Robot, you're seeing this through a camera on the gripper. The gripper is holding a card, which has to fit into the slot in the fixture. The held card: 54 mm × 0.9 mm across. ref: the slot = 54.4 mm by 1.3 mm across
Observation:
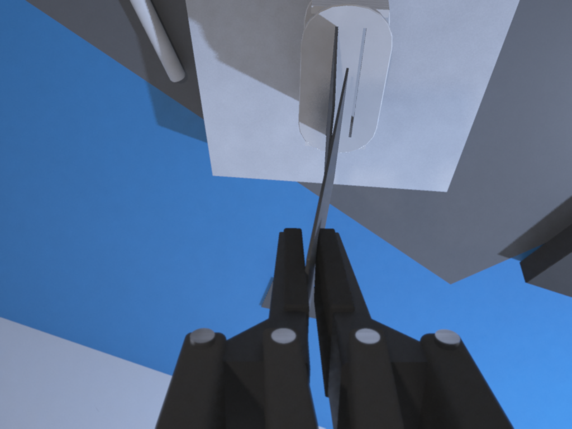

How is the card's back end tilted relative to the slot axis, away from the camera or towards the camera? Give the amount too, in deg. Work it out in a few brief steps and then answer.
Tip at (339, 128)
50 mm back along its center line: (321, 221)
If it were straight, that would be at (337, 223)
The difference has a component of 1.9 px towards the camera
At about 1.98 px/mm, that's 1.9 / 1.98 = 1.0 mm
Its back end leans asin(1.0 / 50) = 1° that way, so its tip points away from the camera
Answer: towards, 1°
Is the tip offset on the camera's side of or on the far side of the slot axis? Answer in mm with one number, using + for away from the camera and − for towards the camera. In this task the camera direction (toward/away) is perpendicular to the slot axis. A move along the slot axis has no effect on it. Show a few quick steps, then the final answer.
Tip at (339, 128), slot at (356, 88)
Gap along the axis ≈ 26.8 mm
Pushed straight in, it lands at (340, 89)
Its miss has a component of 1.2 px away from the camera
Scale that way ≈ 1.98 px/mm
Offset = 1.2 / 1.98 = 0.6 mm
Answer: 0.6
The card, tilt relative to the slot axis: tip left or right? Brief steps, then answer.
Tip at (339, 128)
50 mm back along its center line: (321, 221)
If it were straight, that would be at (337, 223)
The difference has a component of 15.7 px left
At about 3.05 px/mm, that's 15.7 / 3.05 = 5.1 mm
Its back end leans asin(5.1 / 50) = 6° that way, so its tip points right
Answer: right
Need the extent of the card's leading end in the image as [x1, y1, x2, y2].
[332, 70, 348, 175]
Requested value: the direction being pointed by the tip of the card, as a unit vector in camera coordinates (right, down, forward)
[0.19, -0.73, 0.65]
